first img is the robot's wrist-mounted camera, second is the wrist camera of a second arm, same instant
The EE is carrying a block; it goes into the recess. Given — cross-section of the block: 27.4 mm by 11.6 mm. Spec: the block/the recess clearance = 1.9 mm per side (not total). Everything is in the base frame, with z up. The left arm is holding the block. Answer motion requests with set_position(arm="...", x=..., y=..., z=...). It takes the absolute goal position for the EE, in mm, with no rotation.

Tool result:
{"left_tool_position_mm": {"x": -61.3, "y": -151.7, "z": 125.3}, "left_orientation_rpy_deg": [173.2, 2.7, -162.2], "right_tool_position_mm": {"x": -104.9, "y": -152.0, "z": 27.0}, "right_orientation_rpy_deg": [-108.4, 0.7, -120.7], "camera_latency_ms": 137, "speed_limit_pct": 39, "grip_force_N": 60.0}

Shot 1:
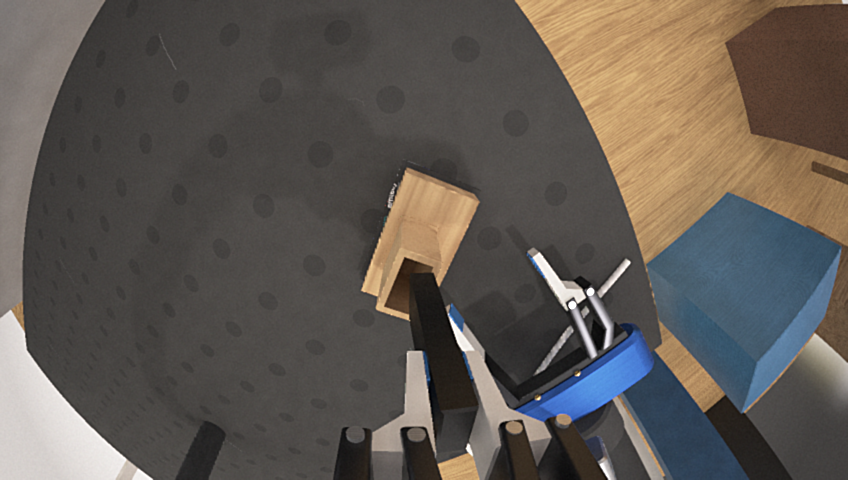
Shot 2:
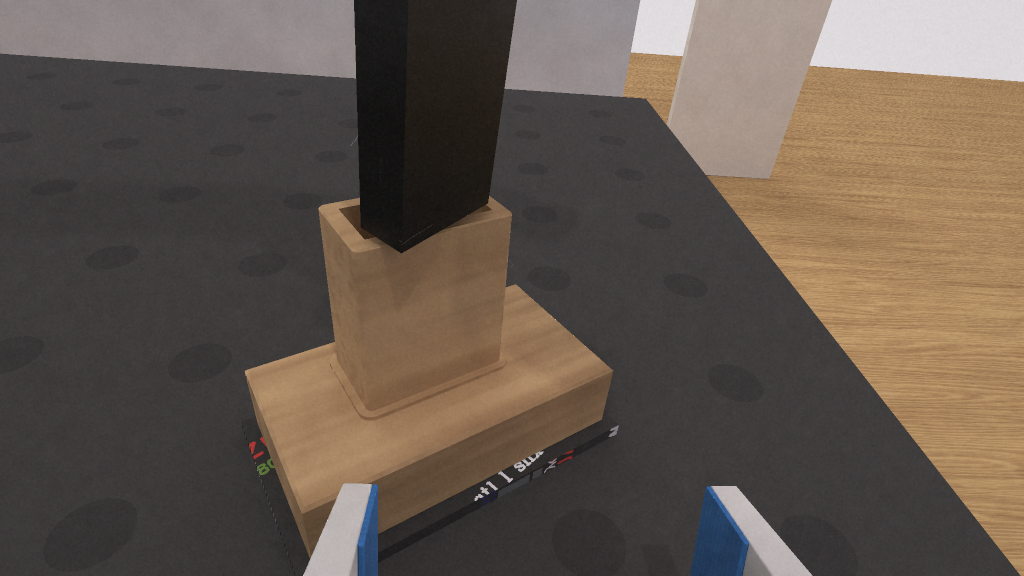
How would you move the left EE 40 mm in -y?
set_position(arm="left", x=-61.3, y=-191.7, z=125.3)
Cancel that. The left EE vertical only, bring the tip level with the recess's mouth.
set_position(arm="left", x=-61.3, y=-151.7, z=124.0)
